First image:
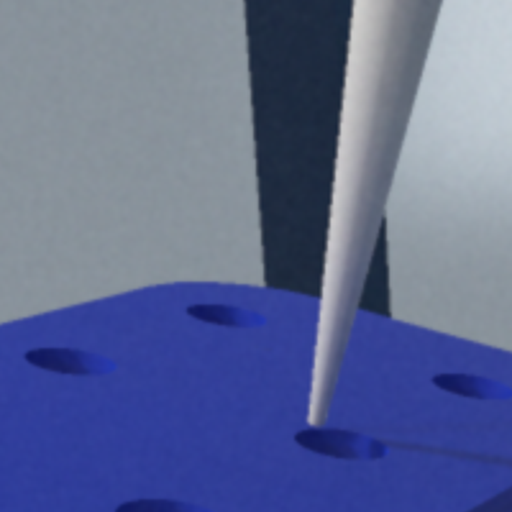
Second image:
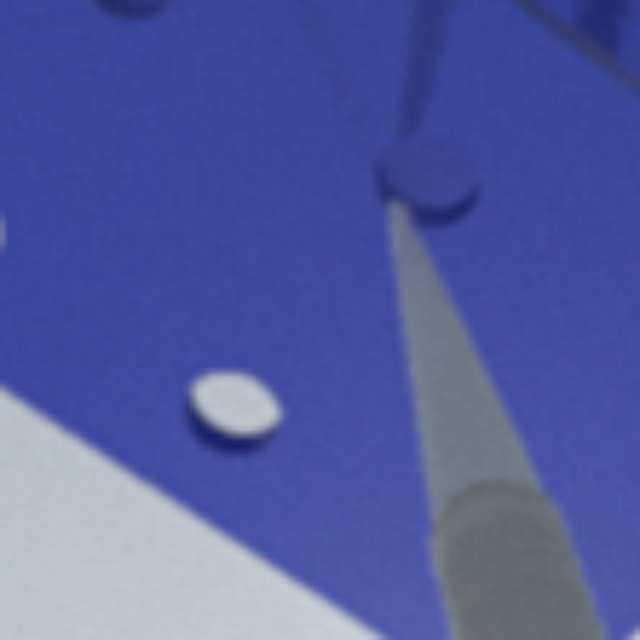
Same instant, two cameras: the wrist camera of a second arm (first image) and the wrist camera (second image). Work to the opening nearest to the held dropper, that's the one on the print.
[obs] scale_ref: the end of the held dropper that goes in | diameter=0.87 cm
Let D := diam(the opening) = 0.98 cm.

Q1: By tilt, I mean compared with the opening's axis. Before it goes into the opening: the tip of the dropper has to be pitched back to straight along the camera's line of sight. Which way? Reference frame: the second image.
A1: Toward the lens

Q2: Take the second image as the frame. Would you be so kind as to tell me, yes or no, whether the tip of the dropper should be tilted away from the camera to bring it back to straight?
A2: No

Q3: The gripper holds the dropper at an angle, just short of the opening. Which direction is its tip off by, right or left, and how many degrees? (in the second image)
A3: Left, 14 degrees

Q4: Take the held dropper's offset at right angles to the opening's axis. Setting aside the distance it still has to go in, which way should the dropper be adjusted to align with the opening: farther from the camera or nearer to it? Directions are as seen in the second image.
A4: Nearer

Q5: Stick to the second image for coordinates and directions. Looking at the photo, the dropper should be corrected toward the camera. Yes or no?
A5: Yes

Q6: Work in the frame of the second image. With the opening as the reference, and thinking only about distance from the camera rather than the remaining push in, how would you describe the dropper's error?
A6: Further from the camera than the target

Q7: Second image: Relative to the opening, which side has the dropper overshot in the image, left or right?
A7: Left
